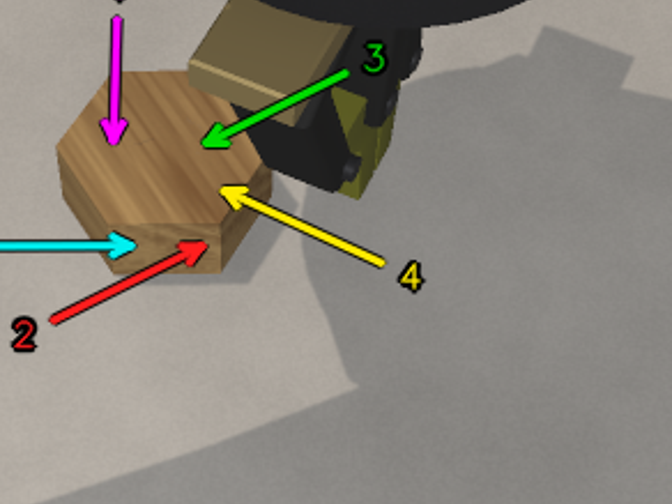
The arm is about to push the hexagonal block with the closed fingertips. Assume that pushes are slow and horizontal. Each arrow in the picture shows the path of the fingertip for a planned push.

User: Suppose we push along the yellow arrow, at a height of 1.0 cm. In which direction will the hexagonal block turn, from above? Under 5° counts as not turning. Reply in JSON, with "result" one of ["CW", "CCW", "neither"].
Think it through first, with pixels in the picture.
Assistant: The push goes from [381, 262] to [224, 190].
In the picture, it goes mostly left.
The center of mass is at [166, 171]. Projected to the push's height, it's at [165, 164].
The push's line passes through the center of mass.
Pushing left, through the center of mass, slides it with almost no turn.
Answer: {"result": "neither"}
